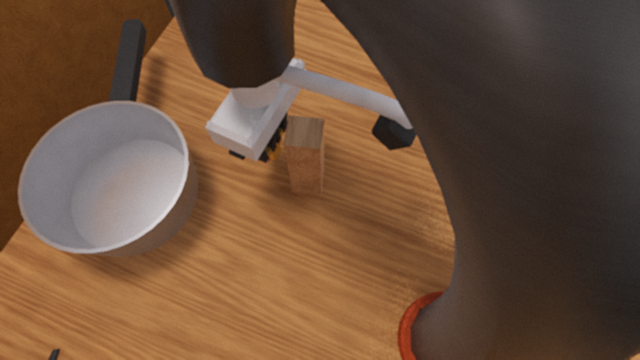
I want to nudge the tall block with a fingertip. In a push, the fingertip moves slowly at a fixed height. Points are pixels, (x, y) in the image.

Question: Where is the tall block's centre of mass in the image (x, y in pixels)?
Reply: (306, 159)
